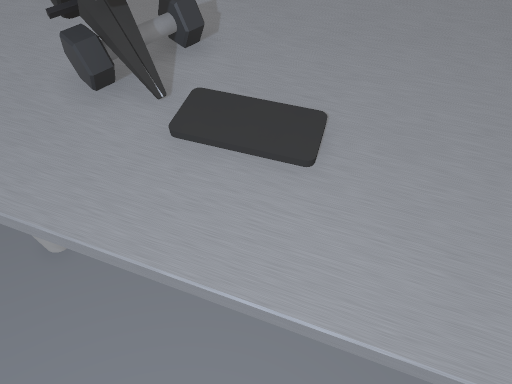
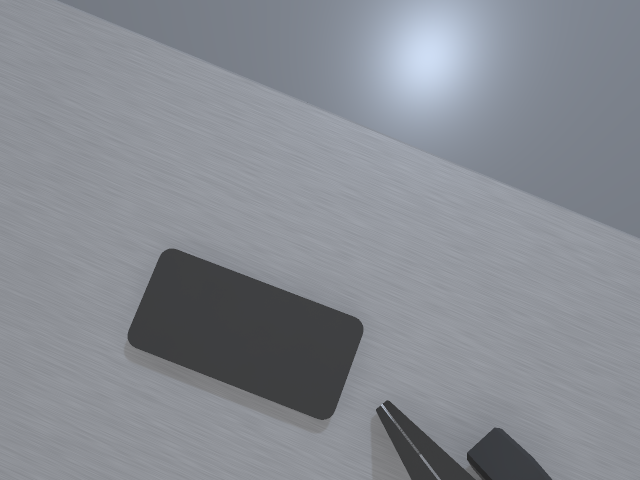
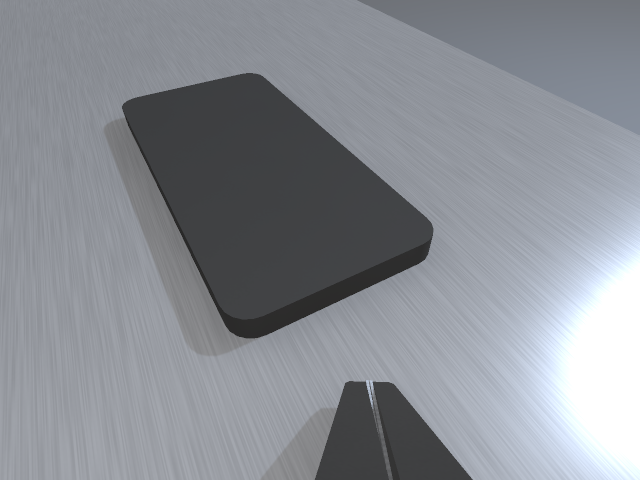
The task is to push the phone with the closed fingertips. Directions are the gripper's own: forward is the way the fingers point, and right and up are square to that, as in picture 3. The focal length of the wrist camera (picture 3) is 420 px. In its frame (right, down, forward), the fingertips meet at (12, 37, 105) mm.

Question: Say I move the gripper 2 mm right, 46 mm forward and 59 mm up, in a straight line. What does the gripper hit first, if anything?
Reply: Nothing

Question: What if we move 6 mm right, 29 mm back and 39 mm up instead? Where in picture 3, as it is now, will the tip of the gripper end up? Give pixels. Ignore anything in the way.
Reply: (428, 250)
